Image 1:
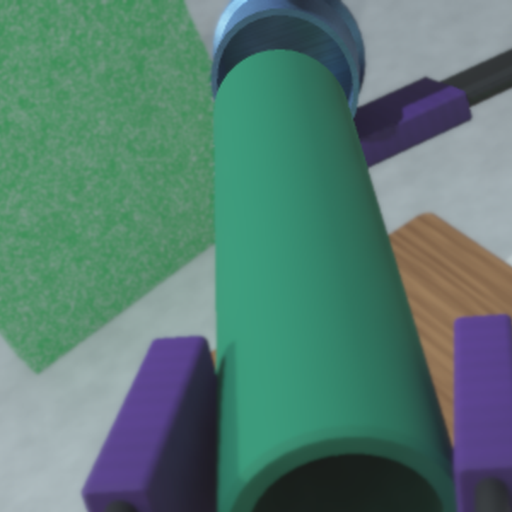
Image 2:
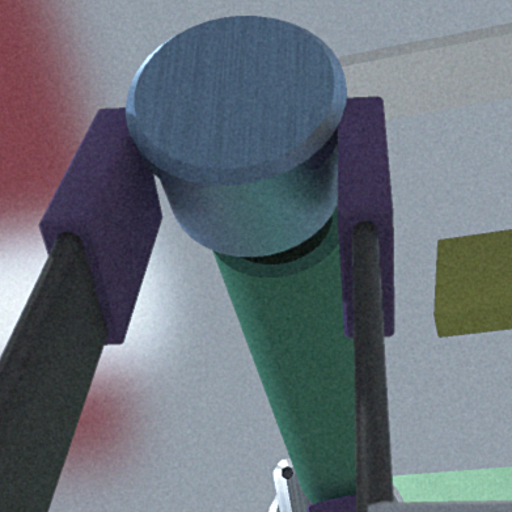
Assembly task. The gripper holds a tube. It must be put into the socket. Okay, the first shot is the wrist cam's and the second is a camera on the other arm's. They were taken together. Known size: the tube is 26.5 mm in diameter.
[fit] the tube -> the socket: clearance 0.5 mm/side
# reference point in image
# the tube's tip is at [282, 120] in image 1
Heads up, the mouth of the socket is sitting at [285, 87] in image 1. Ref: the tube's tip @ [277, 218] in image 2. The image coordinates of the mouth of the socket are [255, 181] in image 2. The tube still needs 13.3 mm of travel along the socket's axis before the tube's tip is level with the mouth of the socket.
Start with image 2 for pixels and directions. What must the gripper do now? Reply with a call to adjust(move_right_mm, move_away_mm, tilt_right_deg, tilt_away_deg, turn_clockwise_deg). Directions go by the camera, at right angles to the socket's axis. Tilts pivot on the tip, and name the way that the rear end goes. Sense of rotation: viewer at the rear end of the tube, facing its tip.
adjust(-2.4, -0.3, -2, 6, 0)
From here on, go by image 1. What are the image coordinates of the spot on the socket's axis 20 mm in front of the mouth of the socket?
[280, 118]
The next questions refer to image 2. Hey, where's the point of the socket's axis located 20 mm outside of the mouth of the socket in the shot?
[269, 241]
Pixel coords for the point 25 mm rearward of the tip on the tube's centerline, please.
[295, 291]
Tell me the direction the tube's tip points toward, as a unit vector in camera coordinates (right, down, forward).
[-0.11, -0.61, -0.78]
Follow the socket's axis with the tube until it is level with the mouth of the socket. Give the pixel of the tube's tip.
[268, 176]
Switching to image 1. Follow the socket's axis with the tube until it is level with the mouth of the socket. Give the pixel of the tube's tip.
[286, 98]
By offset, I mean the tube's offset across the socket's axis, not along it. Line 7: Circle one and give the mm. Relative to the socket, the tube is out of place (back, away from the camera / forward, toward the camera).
Back, away from the camera, 2.3 mm
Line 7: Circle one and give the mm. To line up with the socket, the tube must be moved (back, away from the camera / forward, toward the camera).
Forward, toward the camera, 2.3 mm
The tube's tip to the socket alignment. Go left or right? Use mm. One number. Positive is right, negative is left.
-0.5
